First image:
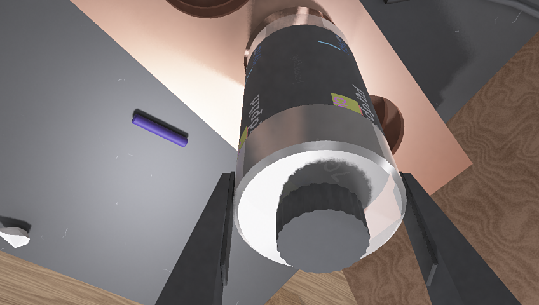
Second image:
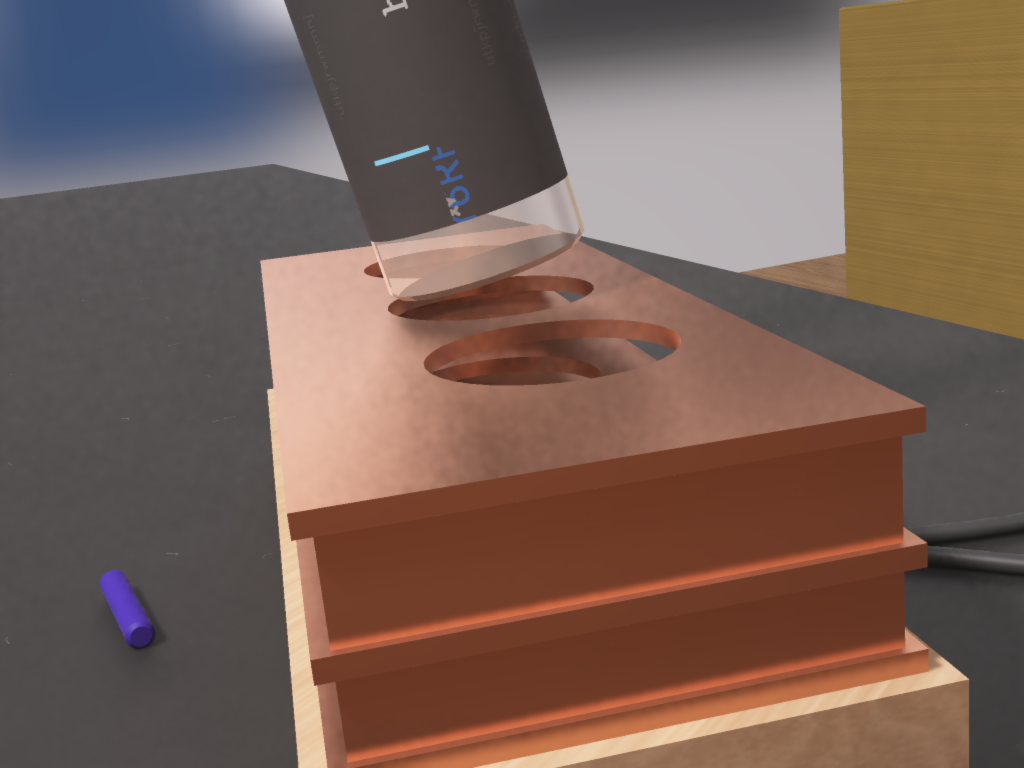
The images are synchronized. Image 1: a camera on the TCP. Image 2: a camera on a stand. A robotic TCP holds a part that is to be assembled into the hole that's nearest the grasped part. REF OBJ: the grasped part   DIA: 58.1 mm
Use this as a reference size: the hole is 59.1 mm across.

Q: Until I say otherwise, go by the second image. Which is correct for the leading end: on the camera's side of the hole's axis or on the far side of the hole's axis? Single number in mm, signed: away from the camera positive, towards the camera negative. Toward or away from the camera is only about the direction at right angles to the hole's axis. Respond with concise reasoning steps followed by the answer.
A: The second image: leading end at [488, 266], hole at [490, 296]
The first image: leading end at [299, 64], hole at [295, 60]
Let g be the gap along the axis, d the offset away from the second image's camera, and s the offset to the right in the second image
s ≈ 0.3 mm
In the second image it looks 8.6 mm out along the axis: 0.98 g + 0.19 d = 8.6
In the first image it looks 3.5 mm out along the axis: 0.38 g - 0.92 d + 0.12 s = 3.5
Solving: g = 8.8 mm, d = -0.1 mm
Final answer: -0.1
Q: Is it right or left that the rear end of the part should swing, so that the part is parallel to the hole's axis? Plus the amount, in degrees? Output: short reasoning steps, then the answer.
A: Leading end at [488, 266]
50 mm back along its center line: [430, 93]
If it were straight, that would be at [469, 85]
The difference has a component of 39.3 px left
At about 3.67 px/mm, that's 39.3 / 3.67 = 10.7 mm
Its rear end leans asin(10.7 / 50) = 12° that way, so its leading end points right
Final answer: right, 12°
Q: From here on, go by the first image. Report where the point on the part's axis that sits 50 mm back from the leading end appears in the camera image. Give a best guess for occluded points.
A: [305, 110]
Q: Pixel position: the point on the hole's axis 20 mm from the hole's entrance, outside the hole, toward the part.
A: [303, 71]
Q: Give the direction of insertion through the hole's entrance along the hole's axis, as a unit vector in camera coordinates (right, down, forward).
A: [-0.19, -0.49, 0.85]
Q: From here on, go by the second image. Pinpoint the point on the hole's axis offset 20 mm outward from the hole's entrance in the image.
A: [483, 226]
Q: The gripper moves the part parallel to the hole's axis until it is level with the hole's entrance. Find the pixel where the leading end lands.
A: [491, 296]
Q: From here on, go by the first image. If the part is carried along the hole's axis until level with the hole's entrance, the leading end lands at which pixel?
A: [295, 59]
